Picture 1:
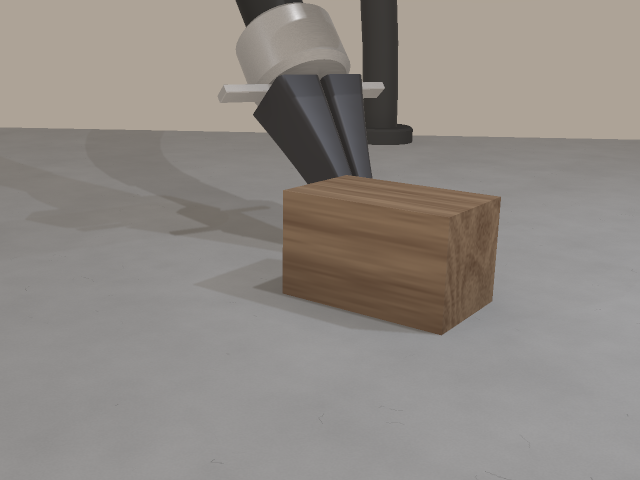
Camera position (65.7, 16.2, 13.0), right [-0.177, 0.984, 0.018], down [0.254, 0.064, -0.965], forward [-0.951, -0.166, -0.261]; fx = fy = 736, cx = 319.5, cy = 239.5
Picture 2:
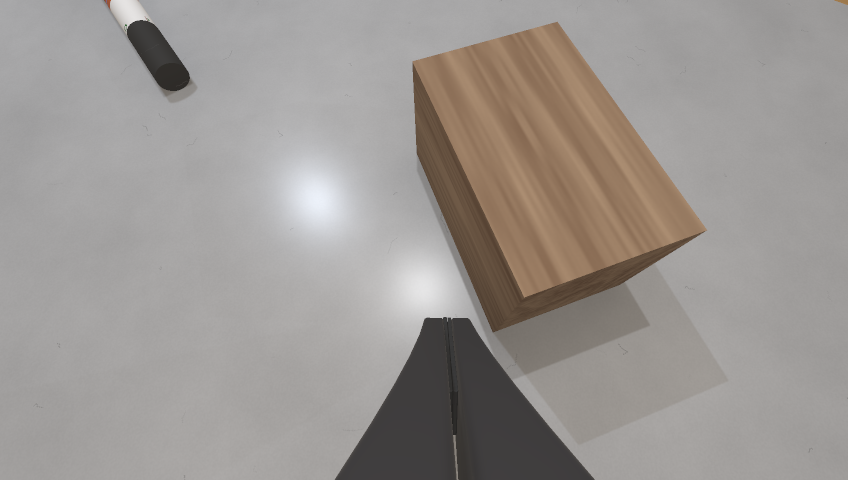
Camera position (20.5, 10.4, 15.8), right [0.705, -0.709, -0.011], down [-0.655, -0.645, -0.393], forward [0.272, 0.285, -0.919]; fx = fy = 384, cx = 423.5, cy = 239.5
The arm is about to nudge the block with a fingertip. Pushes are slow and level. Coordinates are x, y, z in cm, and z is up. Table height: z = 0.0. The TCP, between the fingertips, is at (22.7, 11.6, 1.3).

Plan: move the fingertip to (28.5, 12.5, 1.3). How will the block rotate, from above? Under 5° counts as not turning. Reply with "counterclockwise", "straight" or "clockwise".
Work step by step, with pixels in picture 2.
The push goes from (446, 334) to (525, 220).
In picture 2, it goes mostly up.
The center of mass is at (524, 181). Projected to the push's height, it's at (516, 200).
The push's line passes right of the center of mass.
Pushing up, right of the center of mass, turns it counterclockwise.
Answer: counterclockwise
